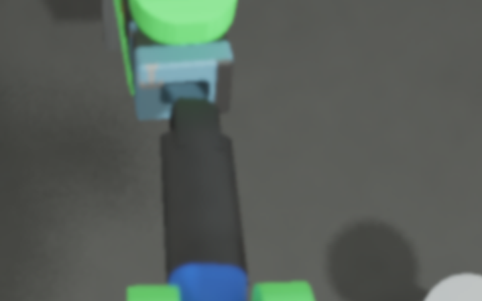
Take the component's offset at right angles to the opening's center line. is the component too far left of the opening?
no
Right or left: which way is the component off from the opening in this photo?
It's off to the right.
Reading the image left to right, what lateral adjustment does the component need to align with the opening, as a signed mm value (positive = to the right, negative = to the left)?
-0.6 mm
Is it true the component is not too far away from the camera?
Yes
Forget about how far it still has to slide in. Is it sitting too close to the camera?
Yes
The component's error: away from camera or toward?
Toward the camera.
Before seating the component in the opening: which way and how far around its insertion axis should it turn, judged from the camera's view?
counterclockwise 6°
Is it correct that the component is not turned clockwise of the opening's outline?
No
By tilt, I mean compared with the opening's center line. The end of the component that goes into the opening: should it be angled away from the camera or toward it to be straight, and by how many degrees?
Toward the camera, 5°
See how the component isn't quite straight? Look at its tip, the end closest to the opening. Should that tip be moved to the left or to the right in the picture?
Left
